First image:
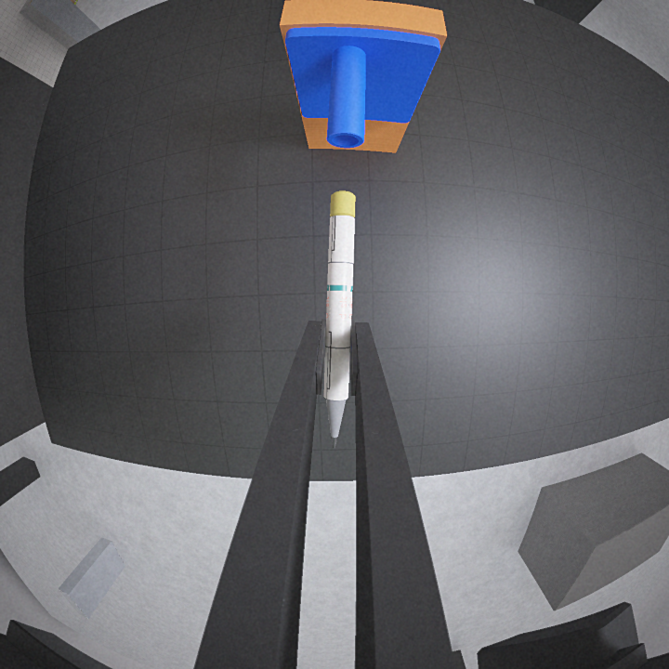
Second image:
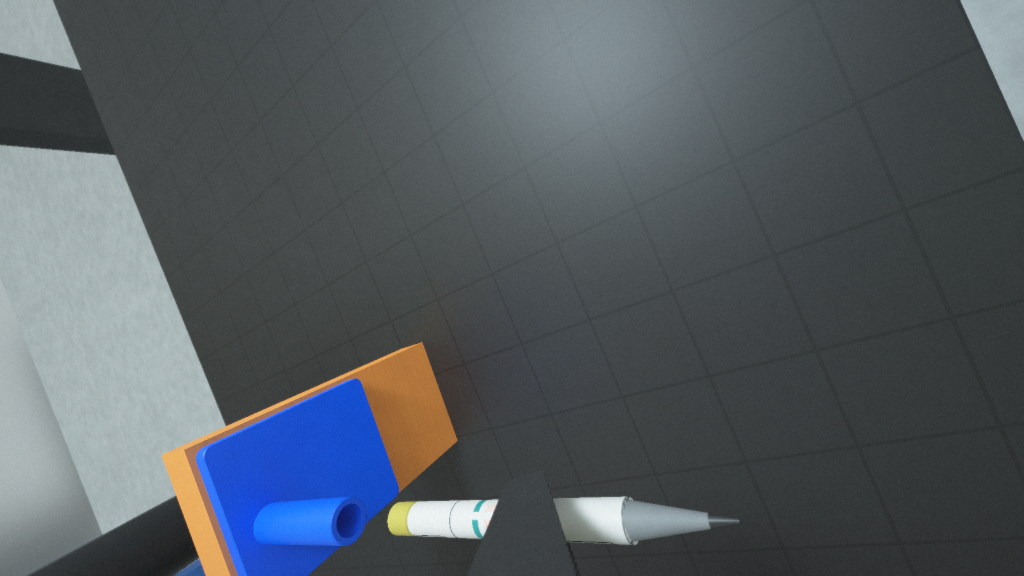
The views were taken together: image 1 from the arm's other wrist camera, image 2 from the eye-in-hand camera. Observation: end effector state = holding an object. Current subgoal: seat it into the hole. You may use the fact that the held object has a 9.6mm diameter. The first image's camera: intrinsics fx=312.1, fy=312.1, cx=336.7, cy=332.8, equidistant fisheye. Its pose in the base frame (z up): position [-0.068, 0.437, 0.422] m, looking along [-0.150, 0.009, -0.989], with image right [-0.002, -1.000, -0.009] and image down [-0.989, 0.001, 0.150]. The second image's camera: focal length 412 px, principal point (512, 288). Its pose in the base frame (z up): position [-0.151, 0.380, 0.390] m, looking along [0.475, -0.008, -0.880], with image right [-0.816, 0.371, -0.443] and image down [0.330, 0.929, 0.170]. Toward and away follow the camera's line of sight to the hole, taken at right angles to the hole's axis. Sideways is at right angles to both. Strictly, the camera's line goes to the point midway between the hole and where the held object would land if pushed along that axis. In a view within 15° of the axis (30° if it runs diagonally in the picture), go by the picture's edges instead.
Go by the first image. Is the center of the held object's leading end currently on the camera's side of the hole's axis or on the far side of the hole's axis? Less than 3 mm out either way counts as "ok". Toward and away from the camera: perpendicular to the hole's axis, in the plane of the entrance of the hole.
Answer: ok
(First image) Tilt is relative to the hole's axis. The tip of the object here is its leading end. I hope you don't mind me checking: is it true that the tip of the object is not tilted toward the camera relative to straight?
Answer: Yes
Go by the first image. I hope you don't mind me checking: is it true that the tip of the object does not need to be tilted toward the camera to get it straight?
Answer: No
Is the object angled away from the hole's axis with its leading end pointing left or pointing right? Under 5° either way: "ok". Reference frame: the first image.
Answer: ok
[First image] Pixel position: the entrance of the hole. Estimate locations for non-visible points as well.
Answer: (345, 140)
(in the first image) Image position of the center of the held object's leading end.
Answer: (343, 194)
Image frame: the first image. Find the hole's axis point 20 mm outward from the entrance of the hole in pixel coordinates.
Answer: (343, 184)
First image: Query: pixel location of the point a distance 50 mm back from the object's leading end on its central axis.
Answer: (338, 320)
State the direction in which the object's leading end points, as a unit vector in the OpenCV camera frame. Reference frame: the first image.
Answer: [0.04, -0.99, -0.10]
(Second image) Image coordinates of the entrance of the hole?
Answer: (349, 520)
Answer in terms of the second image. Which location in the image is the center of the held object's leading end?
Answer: (397, 518)
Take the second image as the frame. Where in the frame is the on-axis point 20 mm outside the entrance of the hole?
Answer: (388, 519)
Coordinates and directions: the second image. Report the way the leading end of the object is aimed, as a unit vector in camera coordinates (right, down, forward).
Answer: [-0.80, 0.29, 0.52]
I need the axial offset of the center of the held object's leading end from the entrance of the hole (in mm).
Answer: 24 mm
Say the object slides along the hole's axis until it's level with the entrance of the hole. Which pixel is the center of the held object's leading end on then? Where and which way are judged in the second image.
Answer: (350, 519)
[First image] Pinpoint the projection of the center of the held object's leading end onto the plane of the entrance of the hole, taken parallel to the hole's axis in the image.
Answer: (345, 141)
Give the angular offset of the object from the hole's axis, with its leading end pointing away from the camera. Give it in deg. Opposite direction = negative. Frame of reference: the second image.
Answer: 3
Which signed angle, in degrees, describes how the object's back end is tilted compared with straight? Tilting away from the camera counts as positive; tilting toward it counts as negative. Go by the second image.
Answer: -3°
